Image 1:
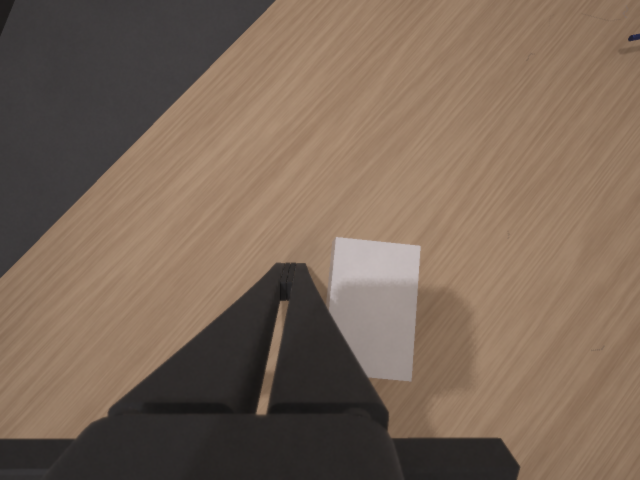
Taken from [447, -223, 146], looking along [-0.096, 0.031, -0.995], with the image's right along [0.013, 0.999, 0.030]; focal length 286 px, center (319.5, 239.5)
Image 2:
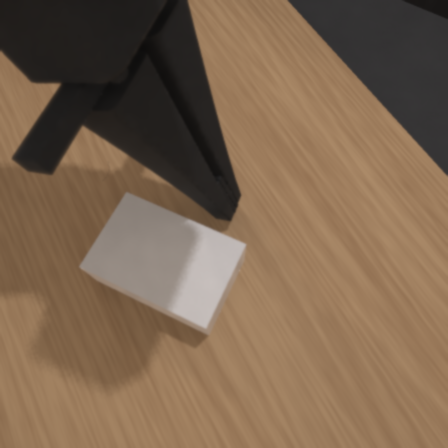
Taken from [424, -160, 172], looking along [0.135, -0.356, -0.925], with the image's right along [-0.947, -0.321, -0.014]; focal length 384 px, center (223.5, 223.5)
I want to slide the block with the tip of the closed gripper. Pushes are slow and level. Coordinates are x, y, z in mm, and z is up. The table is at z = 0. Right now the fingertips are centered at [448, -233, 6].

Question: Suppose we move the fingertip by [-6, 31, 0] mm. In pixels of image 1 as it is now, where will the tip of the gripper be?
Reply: [354, 258]

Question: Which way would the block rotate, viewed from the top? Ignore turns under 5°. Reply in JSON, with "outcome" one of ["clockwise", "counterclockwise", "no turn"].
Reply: {"outcome": "clockwise"}
